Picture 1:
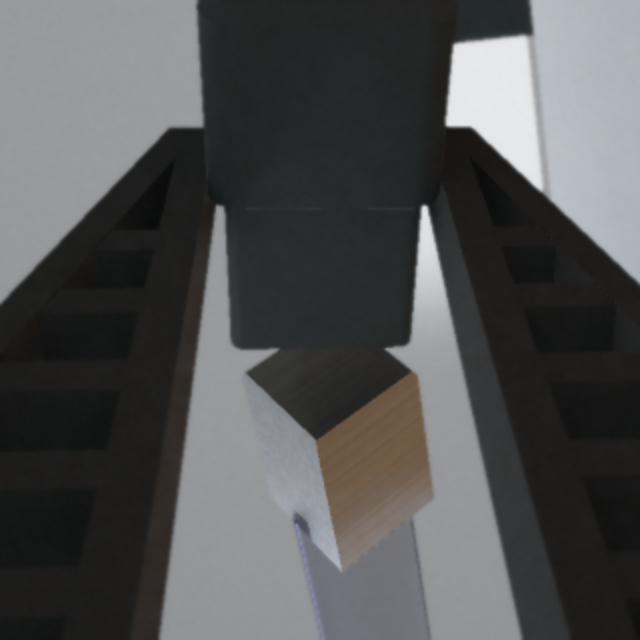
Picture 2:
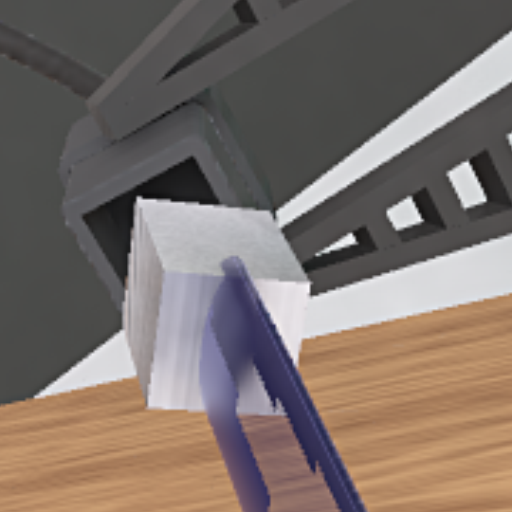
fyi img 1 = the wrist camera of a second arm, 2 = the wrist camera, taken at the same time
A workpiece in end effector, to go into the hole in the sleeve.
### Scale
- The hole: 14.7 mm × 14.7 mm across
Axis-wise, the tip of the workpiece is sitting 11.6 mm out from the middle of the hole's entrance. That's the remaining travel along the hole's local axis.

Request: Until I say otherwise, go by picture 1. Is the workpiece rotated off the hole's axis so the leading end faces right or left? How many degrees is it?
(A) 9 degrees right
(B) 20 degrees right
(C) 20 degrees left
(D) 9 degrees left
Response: D
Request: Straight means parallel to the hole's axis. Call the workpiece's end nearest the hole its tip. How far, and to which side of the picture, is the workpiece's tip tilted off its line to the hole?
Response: 9° to the left
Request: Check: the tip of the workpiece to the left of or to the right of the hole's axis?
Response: Right
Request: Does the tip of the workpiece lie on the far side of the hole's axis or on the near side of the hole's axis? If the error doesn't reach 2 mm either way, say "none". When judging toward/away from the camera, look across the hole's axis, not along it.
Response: Near side
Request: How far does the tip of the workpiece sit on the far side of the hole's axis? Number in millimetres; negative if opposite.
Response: -2.5
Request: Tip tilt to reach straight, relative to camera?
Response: 4° toward the camera.
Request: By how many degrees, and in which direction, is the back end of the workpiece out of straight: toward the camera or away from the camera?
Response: 4°, toward the camera
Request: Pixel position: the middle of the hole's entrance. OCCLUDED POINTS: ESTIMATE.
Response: [320, 283]
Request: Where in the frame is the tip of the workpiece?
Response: [327, 371]
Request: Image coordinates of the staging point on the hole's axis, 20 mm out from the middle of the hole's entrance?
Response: [317, 400]
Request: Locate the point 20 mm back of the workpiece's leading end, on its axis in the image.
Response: [349, 486]
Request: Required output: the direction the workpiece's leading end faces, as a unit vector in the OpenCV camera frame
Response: [-0.11, -0.84, -0.52]
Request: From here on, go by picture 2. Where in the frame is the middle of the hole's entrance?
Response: [169, 241]
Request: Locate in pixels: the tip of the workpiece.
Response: [194, 265]
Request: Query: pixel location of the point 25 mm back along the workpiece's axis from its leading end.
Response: [233, 358]
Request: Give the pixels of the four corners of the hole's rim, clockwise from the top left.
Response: [80, 215], [193, 155], [255, 265], [146, 324]
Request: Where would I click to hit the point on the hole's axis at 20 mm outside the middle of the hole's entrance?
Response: [169, 290]
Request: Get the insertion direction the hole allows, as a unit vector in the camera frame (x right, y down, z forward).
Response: [-0.13, -0.42, 0.90]
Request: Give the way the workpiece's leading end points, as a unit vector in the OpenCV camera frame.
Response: [-0.26, -0.50, 0.83]
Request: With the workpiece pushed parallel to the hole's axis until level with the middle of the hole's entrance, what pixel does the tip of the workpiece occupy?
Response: [193, 238]
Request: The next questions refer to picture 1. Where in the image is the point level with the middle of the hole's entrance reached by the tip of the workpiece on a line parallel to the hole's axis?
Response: [329, 301]
